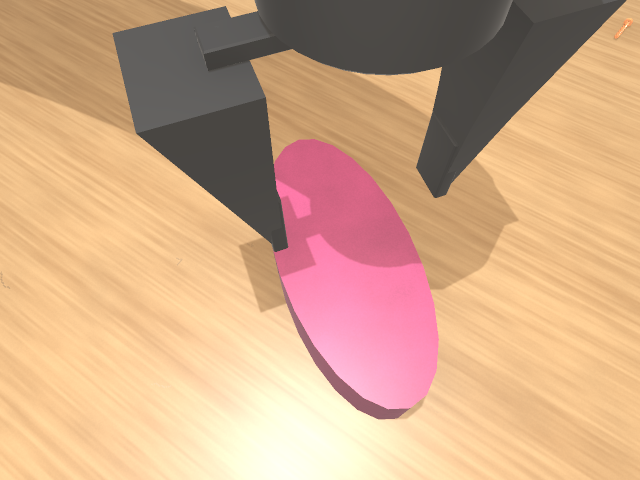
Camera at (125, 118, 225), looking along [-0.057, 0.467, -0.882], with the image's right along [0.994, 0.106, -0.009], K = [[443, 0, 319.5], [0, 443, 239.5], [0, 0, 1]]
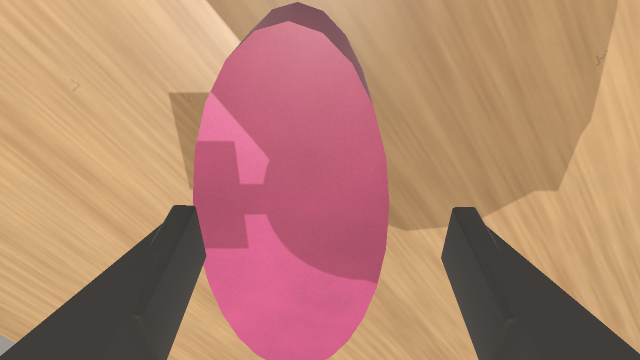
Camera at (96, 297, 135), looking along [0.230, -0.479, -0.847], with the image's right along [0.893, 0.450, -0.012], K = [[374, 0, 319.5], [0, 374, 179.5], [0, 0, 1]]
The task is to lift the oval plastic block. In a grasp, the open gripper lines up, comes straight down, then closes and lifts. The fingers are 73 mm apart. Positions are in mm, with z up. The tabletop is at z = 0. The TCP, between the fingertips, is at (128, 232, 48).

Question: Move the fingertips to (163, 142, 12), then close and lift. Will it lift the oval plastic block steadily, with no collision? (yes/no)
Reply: no

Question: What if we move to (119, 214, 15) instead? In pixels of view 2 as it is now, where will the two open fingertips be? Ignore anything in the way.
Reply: (189, 198) and (375, 199)

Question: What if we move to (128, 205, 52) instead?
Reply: (174, 295) and (398, 297)

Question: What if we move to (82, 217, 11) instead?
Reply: (99, 150) and (293, 151)

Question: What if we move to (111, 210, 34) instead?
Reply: (146, 230) and (354, 231)

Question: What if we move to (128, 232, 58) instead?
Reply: (192, 254) and (455, 256)

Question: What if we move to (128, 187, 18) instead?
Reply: (190, 257) and (361, 259)

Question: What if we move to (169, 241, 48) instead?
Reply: (336, 258) and (570, 260)
